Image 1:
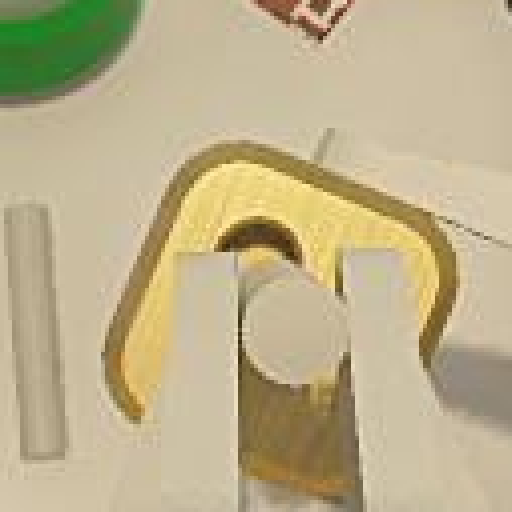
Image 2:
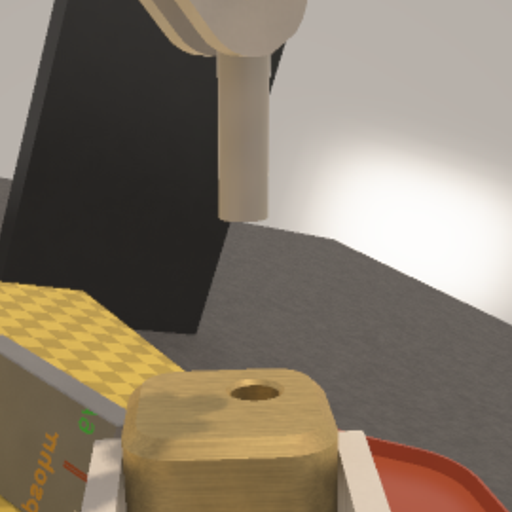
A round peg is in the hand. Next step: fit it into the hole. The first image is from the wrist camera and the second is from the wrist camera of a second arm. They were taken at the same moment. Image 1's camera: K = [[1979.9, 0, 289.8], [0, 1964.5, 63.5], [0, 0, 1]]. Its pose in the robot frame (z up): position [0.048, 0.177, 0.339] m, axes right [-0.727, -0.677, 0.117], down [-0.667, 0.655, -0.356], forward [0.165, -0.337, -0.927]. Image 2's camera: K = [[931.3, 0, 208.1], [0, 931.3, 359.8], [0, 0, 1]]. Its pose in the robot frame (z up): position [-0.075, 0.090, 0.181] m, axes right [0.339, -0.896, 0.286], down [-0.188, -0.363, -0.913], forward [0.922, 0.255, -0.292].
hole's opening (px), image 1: (258, 262)
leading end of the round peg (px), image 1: (273, 299)
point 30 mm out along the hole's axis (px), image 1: (260, 277)
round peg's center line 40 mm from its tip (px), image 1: (293, 327)
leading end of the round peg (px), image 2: (243, 217)
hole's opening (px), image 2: (255, 389)
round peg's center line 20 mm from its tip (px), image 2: (243, 83)
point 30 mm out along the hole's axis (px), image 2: (252, 212)
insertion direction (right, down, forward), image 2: [0.03, 0.94, 0.34]
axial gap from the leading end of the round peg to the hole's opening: 29.6 mm
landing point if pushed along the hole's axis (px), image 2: (247, 394)
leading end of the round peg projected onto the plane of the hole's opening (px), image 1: (269, 281)
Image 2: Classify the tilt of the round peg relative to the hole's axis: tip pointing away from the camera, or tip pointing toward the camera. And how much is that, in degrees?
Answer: away, 1 degree
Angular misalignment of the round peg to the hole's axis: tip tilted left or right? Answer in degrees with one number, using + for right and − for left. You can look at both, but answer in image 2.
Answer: -1
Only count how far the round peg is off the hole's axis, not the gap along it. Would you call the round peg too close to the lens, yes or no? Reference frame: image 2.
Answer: Yes
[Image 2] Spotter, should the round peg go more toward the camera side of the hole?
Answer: No
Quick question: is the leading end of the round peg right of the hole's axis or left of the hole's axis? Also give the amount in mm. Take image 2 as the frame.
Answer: left, 1.3 mm
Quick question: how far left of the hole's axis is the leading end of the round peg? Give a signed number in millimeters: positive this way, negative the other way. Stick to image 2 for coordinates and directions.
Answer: 1.3
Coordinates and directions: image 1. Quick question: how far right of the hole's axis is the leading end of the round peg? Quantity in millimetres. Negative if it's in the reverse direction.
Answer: 1.3
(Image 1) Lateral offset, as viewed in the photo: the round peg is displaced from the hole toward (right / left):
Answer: Right
